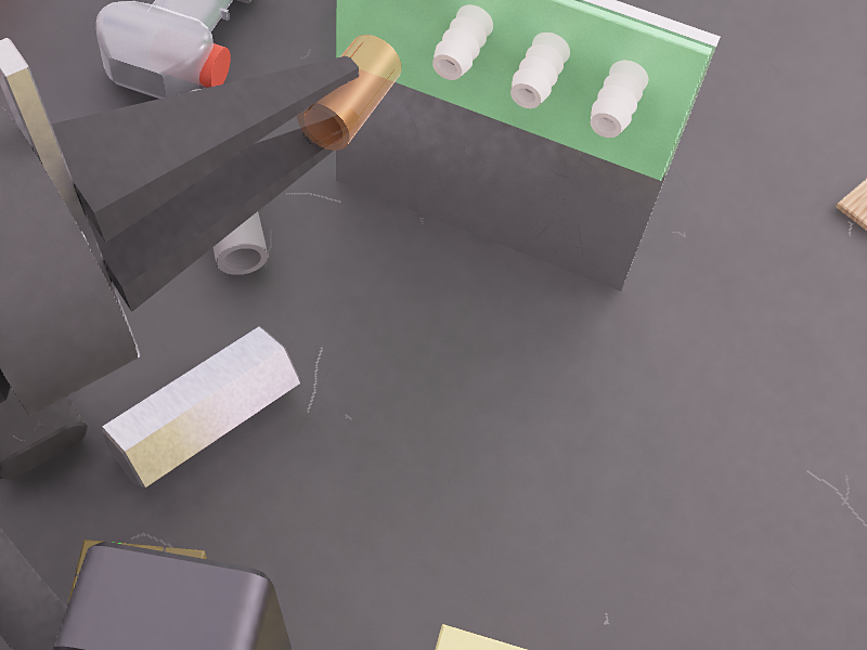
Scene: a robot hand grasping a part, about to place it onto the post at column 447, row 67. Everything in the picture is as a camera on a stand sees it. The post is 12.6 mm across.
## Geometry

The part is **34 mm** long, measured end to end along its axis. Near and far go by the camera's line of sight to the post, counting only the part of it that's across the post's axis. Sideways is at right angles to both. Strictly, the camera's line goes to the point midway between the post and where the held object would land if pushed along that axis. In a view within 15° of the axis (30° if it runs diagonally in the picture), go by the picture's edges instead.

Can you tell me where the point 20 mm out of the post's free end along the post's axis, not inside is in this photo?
(421, 110)
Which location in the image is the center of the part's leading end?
(376, 58)
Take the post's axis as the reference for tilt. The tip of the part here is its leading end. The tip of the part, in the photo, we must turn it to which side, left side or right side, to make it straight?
left
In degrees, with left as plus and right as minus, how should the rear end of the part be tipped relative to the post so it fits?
-3°
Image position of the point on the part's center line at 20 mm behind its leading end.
(345, 98)
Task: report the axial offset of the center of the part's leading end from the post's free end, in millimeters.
8.0
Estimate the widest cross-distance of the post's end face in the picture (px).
32
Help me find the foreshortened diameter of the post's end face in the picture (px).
22
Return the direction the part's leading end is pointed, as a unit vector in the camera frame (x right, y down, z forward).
[0.44, -0.72, 0.54]
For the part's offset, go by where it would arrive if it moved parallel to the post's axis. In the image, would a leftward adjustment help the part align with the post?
No
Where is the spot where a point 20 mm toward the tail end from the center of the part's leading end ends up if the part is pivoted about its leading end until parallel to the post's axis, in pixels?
(348, 101)
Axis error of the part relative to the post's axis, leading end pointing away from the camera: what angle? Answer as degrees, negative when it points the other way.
1
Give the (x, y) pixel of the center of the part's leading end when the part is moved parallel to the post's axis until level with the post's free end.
(387, 42)
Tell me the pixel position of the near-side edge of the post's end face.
(453, 58)
